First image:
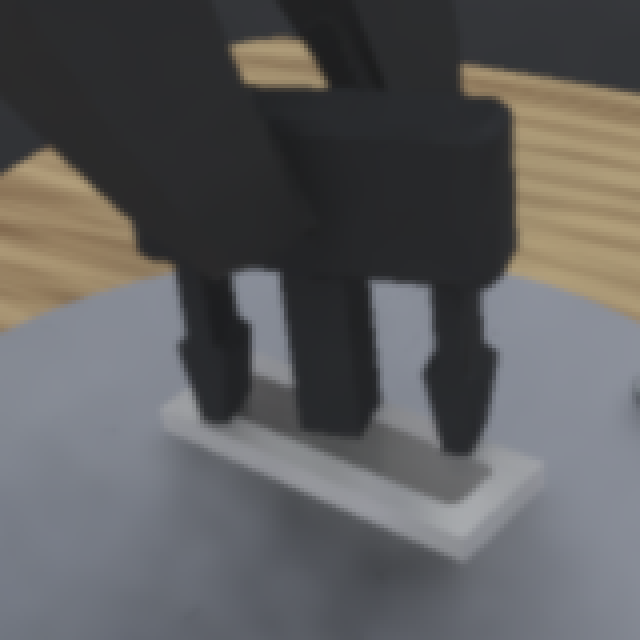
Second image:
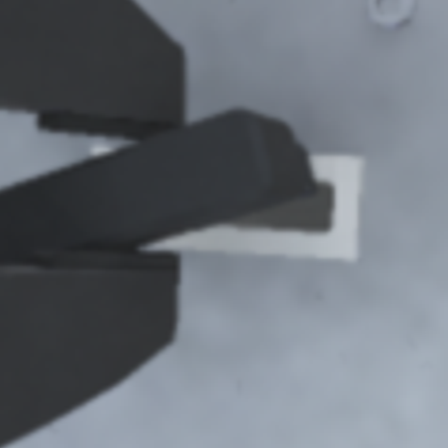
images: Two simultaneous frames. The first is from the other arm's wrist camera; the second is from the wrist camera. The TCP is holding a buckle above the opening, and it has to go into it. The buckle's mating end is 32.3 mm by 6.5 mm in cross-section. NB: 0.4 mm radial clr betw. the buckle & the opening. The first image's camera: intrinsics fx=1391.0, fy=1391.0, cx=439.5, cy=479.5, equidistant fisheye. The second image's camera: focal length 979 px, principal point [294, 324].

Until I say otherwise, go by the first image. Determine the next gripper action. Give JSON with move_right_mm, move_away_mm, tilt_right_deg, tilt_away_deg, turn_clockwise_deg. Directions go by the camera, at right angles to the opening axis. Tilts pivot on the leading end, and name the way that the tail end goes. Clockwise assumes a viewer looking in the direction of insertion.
{"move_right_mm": 0.0, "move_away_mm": 0.0, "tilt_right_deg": 1, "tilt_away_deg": 0, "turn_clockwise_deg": 19}

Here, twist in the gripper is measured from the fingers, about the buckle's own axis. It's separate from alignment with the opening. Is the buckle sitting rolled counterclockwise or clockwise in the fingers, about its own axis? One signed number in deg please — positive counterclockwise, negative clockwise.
+19.1

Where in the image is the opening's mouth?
[343, 433]

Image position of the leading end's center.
[342, 420]

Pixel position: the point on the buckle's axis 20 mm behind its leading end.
[321, 245]

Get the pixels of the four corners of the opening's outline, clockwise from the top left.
[203, 401], [248, 370], [498, 468], [455, 507]

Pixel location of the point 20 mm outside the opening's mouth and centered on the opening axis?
[326, 261]

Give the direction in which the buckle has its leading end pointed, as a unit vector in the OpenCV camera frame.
[0.06, 0.79, 0.61]

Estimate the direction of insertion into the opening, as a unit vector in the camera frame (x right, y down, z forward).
[0.04, 0.79, 0.61]

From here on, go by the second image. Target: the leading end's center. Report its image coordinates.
[215, 201]

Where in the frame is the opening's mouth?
[219, 201]

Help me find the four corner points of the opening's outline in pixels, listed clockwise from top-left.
[112, 170], [335, 180], [332, 234], [110, 221]

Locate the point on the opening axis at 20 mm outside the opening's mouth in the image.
[166, 199]

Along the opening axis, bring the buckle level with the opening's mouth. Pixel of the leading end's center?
[219, 201]

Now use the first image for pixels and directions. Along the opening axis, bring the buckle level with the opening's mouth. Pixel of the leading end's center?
[343, 433]
